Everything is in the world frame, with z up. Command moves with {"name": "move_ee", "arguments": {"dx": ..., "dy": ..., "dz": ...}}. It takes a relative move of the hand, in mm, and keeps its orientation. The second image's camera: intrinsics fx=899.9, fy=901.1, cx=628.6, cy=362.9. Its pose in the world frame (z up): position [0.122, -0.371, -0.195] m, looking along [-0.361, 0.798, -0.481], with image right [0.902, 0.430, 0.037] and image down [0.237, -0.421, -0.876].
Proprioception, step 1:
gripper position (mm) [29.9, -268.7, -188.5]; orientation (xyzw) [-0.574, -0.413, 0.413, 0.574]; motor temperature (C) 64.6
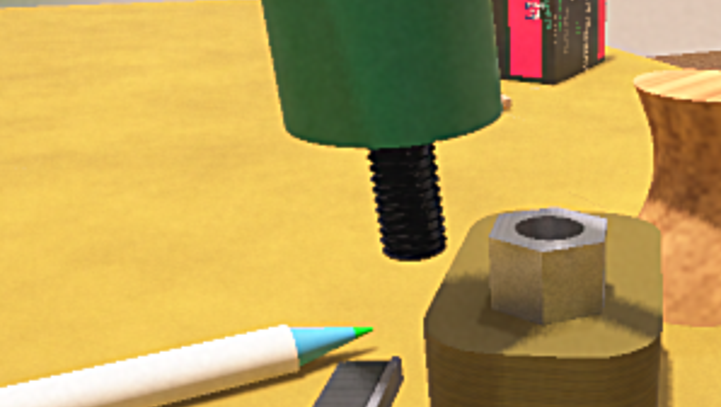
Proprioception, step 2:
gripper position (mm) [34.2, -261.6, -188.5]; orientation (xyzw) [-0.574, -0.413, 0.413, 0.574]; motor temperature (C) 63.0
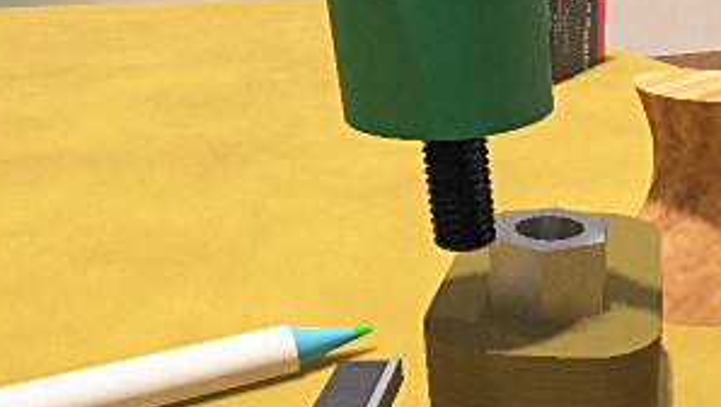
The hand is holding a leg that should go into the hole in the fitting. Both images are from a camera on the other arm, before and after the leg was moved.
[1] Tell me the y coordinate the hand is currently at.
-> -261.6 mm
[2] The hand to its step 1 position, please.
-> {"name": "move_ee", "arguments": {"dx": -4.3, "dy": -7.1, "dz": 0.0}}
